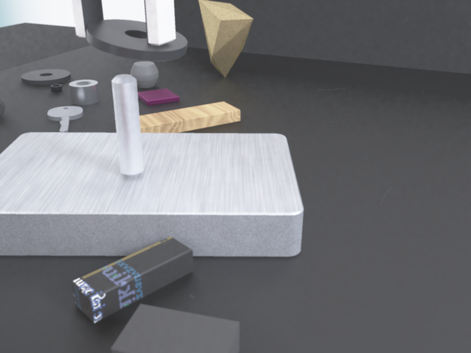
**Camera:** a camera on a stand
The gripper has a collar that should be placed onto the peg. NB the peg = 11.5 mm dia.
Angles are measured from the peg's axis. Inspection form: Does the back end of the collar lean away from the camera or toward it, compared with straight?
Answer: The back end leans 7° toward the camera.

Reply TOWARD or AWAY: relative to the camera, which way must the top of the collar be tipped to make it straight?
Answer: AWAY

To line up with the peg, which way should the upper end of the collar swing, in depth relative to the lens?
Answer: Away from the lens

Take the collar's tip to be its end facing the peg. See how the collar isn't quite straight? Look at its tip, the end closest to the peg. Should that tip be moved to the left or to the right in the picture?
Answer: Right

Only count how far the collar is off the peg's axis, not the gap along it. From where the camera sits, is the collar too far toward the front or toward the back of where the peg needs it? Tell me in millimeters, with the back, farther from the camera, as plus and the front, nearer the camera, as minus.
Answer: +10 mm

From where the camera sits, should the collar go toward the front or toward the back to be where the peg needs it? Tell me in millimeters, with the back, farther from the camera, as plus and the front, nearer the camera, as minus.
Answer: -10 mm

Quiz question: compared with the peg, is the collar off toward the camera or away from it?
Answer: Away from it

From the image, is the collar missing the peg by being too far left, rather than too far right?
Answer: No
